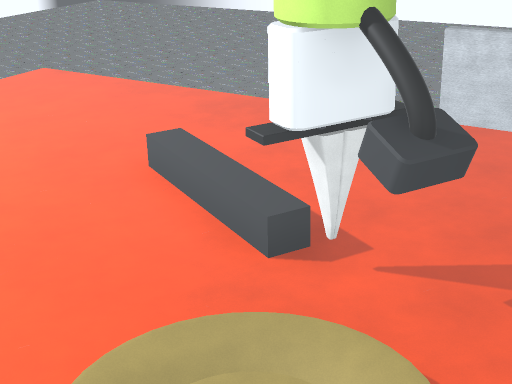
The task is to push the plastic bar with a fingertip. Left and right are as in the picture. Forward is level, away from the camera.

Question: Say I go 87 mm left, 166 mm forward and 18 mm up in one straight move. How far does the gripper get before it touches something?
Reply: About 28 mm
